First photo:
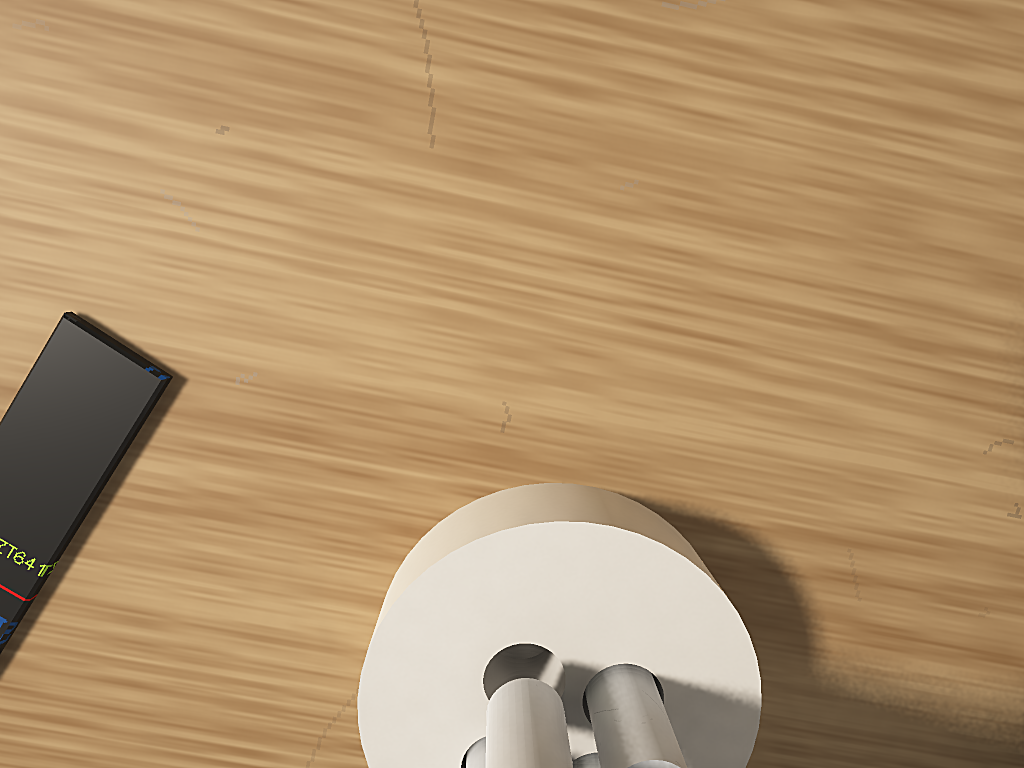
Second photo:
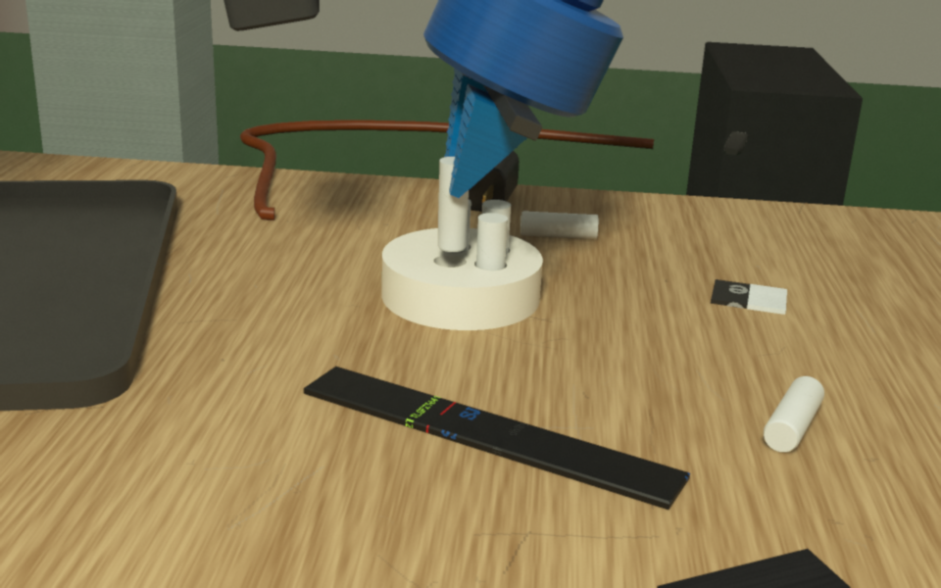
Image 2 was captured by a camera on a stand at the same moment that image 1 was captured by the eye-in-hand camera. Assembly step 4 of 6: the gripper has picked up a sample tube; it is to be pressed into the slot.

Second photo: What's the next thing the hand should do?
It's lined up and straight, so push it straight in.
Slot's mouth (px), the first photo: (524, 681)
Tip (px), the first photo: (525, 709)
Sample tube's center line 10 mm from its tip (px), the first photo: (528, 755)
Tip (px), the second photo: (451, 247)
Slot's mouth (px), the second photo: (450, 261)
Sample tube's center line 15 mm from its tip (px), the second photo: (453, 213)
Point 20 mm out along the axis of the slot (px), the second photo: (451, 216)
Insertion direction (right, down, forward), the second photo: [-0.04, 0.91, 0.40]
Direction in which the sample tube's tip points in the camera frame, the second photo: [-0.04, 0.92, 0.40]
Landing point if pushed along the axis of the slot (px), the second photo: (451, 261)
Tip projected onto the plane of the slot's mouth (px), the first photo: (523, 684)

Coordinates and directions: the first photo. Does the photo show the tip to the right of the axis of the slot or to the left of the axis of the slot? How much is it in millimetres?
0.2 mm left
